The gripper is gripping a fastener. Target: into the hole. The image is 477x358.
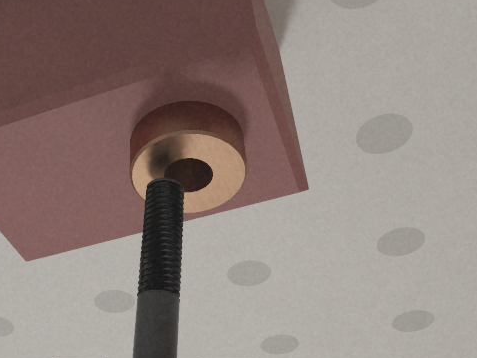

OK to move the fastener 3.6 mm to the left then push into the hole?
Not yet. That move goes the wrong way. Tilt the fastener's back end 4.5° to the right and 7.1° nearer to the camera, pivoting on its tip. Move the fastener 3.6 mm to the right. Then slide it straight in.
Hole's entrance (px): (188, 175)
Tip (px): (165, 188)
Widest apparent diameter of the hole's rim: 49 px
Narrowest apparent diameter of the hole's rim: 34 px
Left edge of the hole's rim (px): (163, 176)
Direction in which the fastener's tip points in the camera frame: [0.09, -0.83, 0.55]
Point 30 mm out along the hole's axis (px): (198, 346)
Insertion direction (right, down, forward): [0.02, -0.75, 0.66]
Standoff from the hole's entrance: 2.6 mm
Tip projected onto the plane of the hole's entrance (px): (164, 176)
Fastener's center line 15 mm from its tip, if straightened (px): (167, 267)
